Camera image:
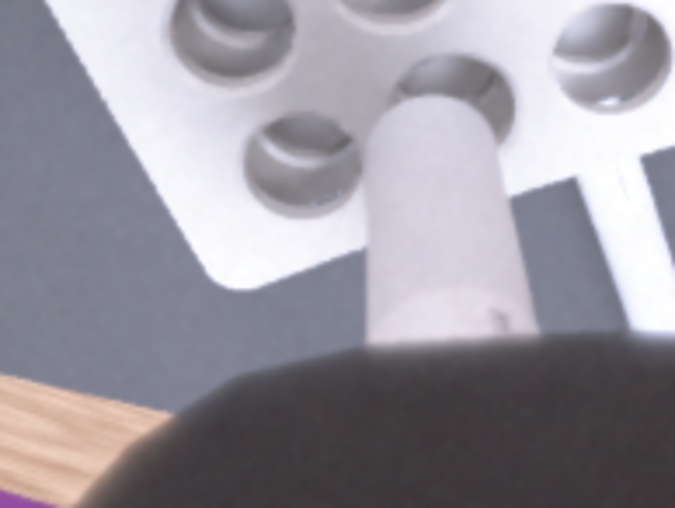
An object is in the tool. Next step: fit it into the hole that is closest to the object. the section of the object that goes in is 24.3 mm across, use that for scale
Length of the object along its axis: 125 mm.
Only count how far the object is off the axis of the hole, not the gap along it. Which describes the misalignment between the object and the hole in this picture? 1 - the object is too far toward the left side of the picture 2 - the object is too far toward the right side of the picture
1
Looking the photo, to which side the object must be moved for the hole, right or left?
Right
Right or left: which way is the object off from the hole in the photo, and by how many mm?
Left, 5.7 mm
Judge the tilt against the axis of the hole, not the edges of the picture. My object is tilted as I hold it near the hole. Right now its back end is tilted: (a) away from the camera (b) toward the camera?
a
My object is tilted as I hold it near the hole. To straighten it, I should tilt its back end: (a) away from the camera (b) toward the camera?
b
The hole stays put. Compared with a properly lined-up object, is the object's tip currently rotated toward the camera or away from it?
The tip is rotated 2° toward the camera.
